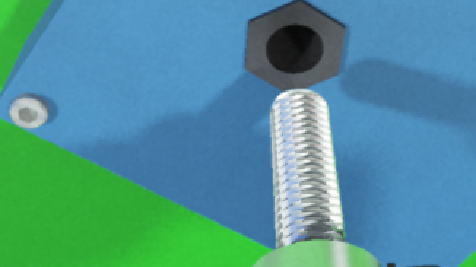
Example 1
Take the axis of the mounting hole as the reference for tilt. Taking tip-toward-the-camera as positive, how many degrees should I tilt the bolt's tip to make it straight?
-7 degrees
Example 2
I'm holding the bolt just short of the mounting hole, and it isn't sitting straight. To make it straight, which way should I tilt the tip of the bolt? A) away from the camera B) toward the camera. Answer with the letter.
A
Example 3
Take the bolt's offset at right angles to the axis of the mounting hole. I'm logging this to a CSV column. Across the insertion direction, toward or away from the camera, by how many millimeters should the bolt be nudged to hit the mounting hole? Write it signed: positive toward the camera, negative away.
4.6
